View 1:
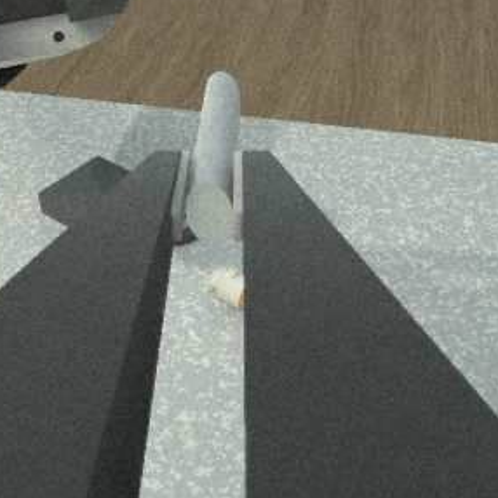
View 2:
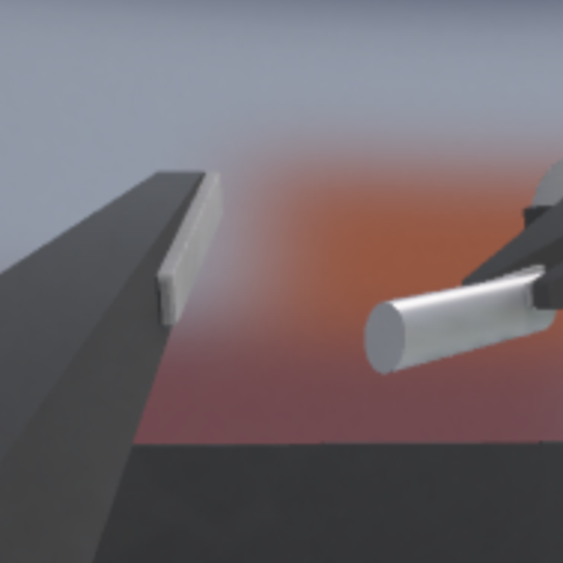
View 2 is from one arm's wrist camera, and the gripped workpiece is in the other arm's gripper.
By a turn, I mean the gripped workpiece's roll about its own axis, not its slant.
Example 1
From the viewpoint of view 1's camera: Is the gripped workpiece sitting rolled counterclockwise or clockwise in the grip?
counterclockwise
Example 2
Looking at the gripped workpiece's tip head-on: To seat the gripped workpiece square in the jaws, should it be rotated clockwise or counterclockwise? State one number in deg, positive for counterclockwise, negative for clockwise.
9
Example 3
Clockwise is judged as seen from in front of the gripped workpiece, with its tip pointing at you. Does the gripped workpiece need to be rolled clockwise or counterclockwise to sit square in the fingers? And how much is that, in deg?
counterclockwise, 9°
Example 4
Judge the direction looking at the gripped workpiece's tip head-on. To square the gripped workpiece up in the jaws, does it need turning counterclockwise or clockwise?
counterclockwise
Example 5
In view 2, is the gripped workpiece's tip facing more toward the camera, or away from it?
toward
